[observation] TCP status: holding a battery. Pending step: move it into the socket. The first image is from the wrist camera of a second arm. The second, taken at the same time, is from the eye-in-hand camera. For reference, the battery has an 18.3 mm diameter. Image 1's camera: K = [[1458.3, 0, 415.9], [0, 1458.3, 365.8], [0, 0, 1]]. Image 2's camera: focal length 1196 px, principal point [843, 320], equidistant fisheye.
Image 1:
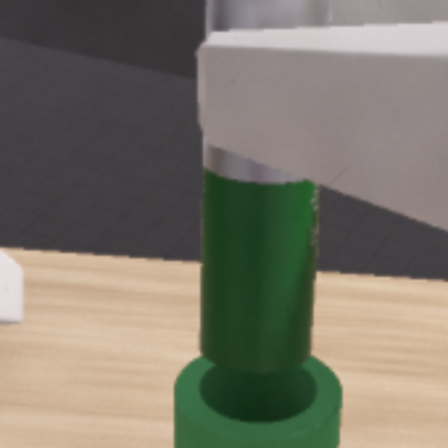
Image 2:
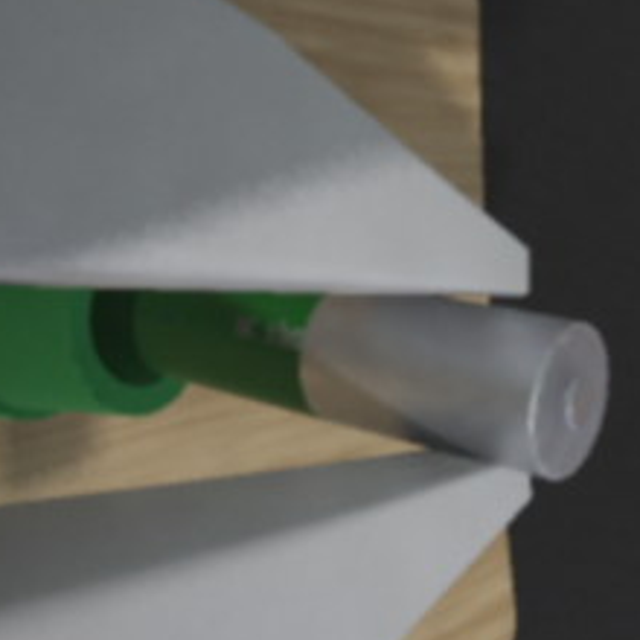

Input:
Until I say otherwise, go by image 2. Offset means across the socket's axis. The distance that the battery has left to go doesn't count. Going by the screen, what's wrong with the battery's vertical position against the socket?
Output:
It's high

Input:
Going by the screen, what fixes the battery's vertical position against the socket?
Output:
Bring it lower

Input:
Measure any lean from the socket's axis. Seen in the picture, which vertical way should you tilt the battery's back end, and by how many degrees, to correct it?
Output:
Up, 9°
